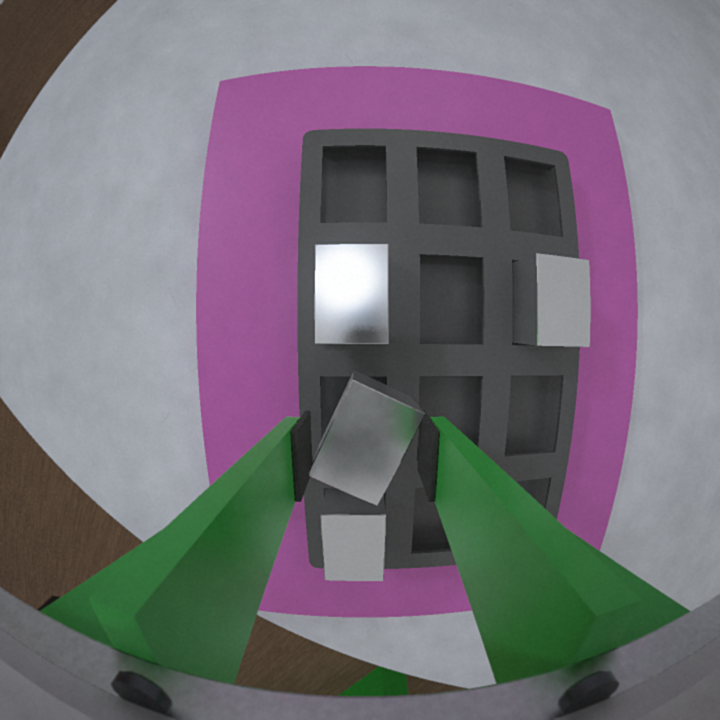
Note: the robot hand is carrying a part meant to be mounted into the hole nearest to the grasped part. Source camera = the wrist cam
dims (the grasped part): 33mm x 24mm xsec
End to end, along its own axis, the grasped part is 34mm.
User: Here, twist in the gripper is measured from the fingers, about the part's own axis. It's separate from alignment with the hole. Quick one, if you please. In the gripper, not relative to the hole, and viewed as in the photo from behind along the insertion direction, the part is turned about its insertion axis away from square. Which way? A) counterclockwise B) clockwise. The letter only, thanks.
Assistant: B

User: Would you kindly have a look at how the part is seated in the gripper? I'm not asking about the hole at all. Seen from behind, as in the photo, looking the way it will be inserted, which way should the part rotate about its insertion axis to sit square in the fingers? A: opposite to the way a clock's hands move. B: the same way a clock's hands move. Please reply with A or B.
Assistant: A

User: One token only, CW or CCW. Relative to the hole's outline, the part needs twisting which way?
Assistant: CCW

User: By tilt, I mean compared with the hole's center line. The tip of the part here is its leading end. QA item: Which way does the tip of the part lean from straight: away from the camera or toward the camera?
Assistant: The tip leans 2.4° away from the camera.

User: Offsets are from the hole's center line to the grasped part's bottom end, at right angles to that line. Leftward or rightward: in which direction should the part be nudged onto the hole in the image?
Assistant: Leftward

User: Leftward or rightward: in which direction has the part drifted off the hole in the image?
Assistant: Rightward
